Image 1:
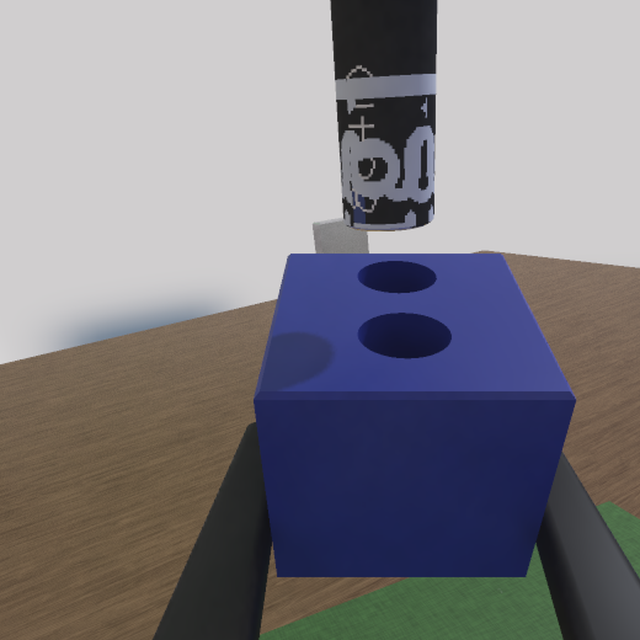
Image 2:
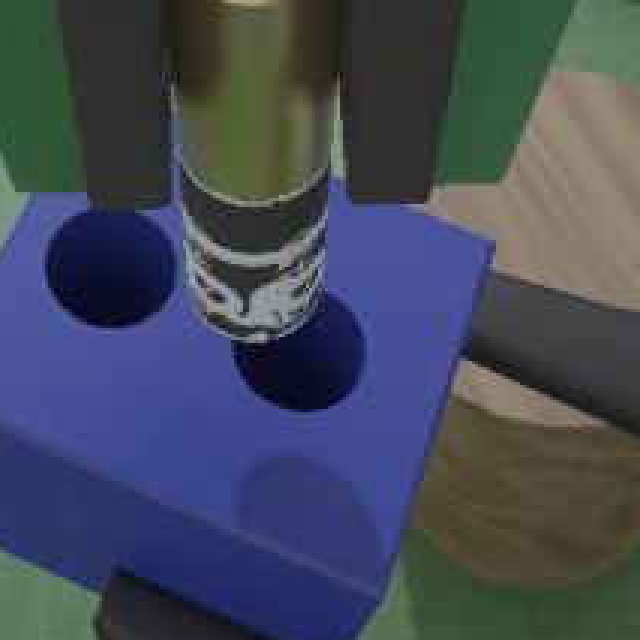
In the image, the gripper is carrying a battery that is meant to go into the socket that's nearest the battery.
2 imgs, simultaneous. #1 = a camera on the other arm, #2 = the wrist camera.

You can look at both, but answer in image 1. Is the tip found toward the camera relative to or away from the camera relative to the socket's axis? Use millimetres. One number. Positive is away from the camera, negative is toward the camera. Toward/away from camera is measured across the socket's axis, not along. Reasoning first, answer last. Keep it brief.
Image 1: tip at (388, 222), socket at (404, 334)
Image 2: tip at (254, 280), socket at (299, 346)
Let g be the gap along the axis, d the offset away from image 1's camera, and s the offset to the right in image 1
s ≈ -2.5 mm
In image 1 it looks 12.7 mm out along the axis: 0.88 g + 0.48 d + 0.01 s = 12.7
In image 2 it looks -5.1 mm across the axis (right is positive): -1.0 d + 0.06 s = -5.1
Solving: g = 11.8 mm, d = 4.9 mm
=> 4.9
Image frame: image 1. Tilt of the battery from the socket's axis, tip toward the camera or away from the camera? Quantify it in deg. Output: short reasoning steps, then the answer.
If it were straight, the battery would be seen about 72° from end-on
It's seen about 79° from end-on
Its rear end leans 79 - 72 = 7° away from the camera, so its tip points toward the camera
=> Toward, 7°
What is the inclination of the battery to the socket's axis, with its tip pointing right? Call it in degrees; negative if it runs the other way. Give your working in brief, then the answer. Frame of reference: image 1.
Tip at (388, 222)
20 mm back along its center line: (383, 11)
If it were straight, that would be at (395, 9)
The difference has a component of 12.7 px left
At about 10.31 px/mm, that's 12.7 / 10.31 = 1.2 mm
Its rear end leans asin(1.2 / 20) = 3° that way, so its tip points right
=> 3
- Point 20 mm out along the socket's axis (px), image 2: (344, 234)
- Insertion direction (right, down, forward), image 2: [-0.12, 0.60, 0.79]
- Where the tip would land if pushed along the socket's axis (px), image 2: (234, 343)
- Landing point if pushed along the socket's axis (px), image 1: (385, 314)
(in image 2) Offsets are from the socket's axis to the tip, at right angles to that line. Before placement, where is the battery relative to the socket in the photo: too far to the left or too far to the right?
It's too far to the left.
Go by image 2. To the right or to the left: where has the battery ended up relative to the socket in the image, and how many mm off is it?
To the left, 5.2 mm
